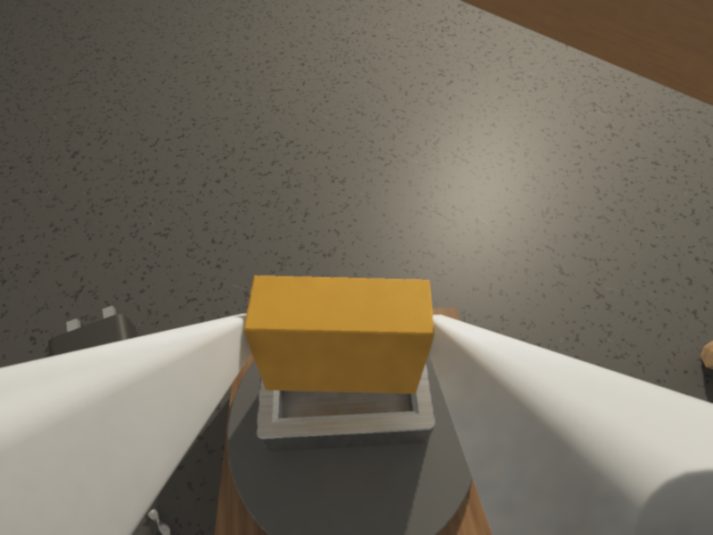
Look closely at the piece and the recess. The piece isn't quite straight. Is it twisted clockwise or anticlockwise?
clockwise
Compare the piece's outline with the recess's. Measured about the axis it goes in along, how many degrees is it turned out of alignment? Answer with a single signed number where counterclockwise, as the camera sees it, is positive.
-4 degrees
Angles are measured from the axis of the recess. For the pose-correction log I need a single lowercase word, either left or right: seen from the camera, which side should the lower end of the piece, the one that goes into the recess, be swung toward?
right
